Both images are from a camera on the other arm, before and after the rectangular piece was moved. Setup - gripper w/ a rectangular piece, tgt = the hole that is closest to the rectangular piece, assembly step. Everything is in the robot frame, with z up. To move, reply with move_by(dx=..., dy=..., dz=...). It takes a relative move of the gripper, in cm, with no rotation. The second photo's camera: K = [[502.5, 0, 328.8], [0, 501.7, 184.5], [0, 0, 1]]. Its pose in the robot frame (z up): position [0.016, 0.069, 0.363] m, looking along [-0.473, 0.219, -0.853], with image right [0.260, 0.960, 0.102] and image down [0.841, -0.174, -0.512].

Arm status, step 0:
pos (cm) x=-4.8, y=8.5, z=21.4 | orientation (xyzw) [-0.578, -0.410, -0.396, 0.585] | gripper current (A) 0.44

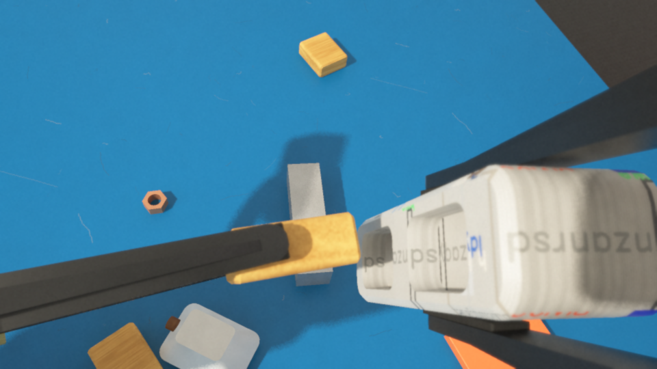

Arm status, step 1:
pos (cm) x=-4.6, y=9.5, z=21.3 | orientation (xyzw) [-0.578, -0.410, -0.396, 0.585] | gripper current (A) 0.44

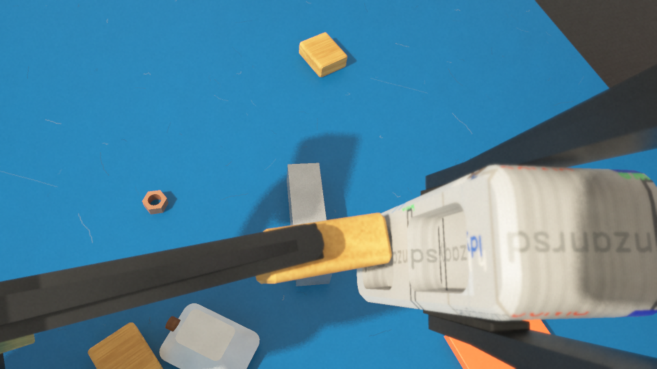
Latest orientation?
[-0.578, -0.410, -0.396, 0.585]

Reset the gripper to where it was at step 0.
move_by(dx=-0.2, dy=-1.0, dz=0.1)
